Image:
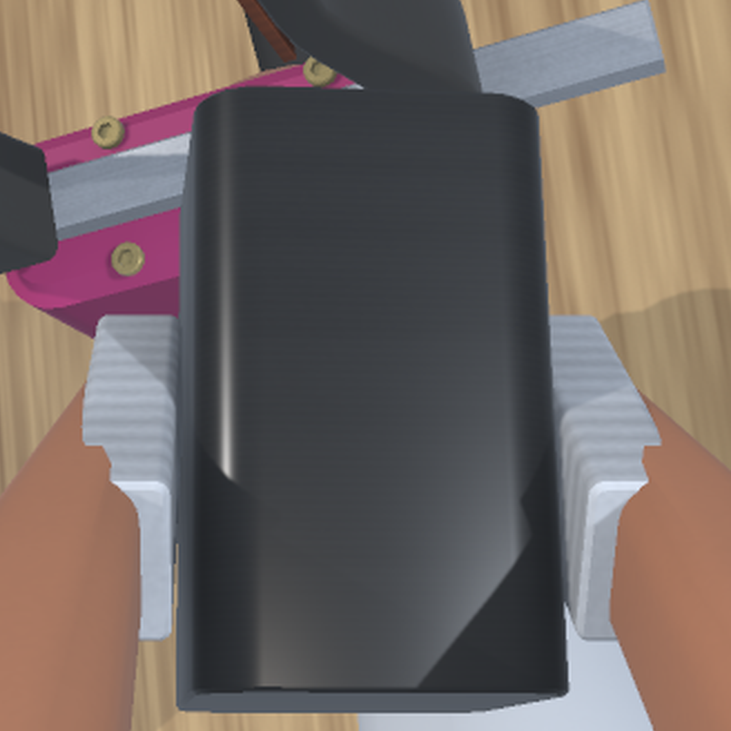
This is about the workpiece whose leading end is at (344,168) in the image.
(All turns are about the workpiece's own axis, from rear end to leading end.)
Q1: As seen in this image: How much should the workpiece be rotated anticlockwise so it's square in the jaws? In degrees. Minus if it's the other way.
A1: 4

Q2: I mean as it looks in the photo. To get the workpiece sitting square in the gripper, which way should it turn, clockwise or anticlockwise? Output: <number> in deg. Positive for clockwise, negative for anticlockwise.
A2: -4

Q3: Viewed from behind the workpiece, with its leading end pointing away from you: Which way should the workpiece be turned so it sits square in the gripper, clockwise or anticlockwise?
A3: Anticlockwise
